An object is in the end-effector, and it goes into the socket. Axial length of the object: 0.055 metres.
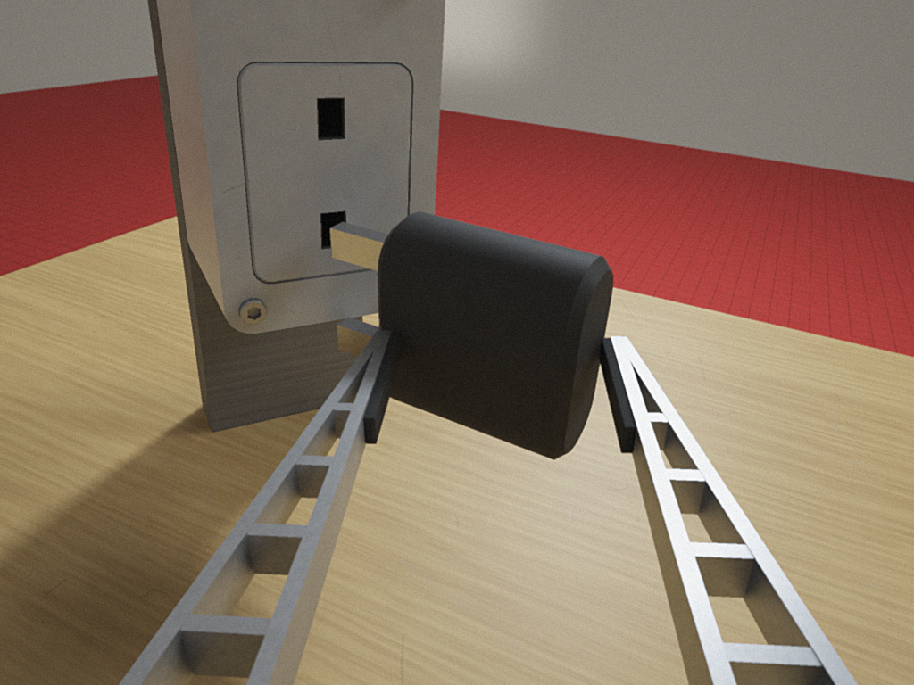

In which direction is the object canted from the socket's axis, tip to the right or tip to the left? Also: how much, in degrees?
Left, 33°

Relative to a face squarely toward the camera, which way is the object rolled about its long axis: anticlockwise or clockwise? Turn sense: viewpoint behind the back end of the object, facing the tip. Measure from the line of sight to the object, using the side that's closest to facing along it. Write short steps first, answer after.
Across its tip, its midline runs from (334, 224) to (342, 344)
Square to the camera, that would run from (358, 223) to (318, 352)
So it's rolled about 34° anticlockwise
=> Anticlockwise

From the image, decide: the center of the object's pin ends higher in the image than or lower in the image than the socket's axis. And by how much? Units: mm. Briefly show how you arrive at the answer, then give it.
Tip at (338, 287), socket at (332, 176)
Gap along the axis ≈ 2.5 mm
Pushed straight in, it lands at (334, 283)
Its miss has a component of 105.3 px toward the bottom of the picture
Scale that way ≈ 4.63 px/mm
Offset = 105.3 / 4.63 = 22.7 mm
=> Lower, 22.7 mm

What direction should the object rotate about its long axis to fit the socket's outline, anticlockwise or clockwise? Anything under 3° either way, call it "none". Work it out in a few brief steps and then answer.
Across its tip, its midline runs from (334, 224) to (342, 344)
Matched to the socket, that would run from (337, 223) to (339, 346)
So it's rolled about 4° anticlockwise
=> Clockwise
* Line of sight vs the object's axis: 56°
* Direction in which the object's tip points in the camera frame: [-0.87, -0.28, 0.40]
